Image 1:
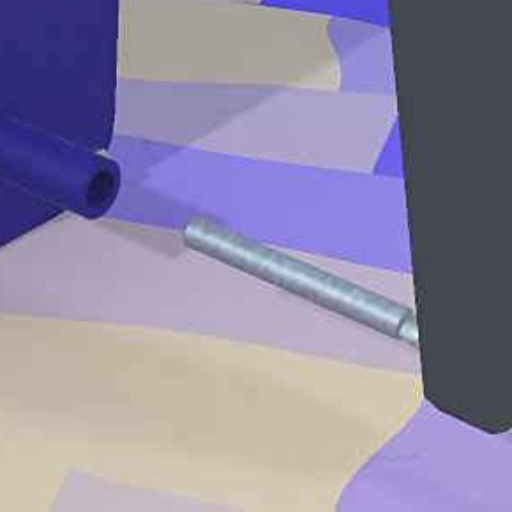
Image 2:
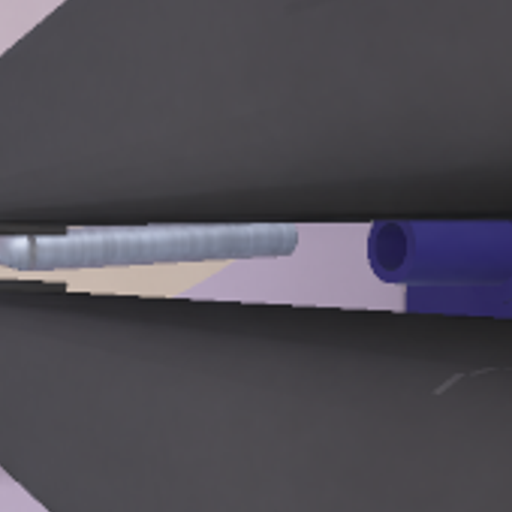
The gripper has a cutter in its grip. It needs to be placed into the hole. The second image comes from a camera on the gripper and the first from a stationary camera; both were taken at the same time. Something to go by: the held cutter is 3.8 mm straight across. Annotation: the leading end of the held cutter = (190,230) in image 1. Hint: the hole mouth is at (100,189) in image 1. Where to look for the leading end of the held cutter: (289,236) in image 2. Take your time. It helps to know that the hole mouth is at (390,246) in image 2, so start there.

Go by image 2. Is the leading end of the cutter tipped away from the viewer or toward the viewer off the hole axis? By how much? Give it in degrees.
3° toward
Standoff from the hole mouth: 14.5 mm
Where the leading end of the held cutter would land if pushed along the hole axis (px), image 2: (392,240)
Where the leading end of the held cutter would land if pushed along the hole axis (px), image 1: (96,189)
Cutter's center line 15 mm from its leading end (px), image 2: (161,243)
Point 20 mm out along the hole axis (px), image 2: (243,241)
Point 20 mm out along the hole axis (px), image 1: (230,247)

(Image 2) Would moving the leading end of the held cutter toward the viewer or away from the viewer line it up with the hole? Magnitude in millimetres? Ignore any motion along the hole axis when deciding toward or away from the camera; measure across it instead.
0.3 mm away

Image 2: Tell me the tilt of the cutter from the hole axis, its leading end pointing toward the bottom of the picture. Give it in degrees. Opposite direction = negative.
-4
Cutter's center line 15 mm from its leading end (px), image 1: (298,277)

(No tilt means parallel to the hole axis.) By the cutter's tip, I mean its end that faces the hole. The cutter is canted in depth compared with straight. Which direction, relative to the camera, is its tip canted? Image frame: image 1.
Toward the camera

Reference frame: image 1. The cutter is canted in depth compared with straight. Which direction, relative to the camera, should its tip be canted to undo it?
Away from the camera
